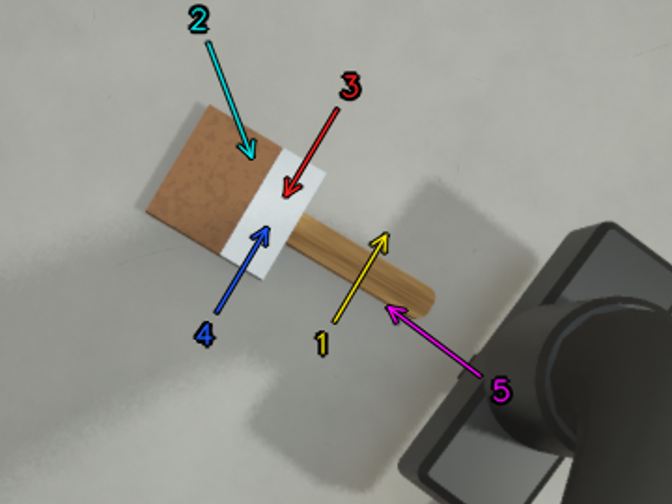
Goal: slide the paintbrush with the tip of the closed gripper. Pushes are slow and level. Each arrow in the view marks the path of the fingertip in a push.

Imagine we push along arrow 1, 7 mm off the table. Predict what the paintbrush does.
It slides, and turns counterclockwise by about 25° (seen from above).

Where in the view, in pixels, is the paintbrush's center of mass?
(274, 216)

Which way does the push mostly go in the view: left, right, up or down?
up
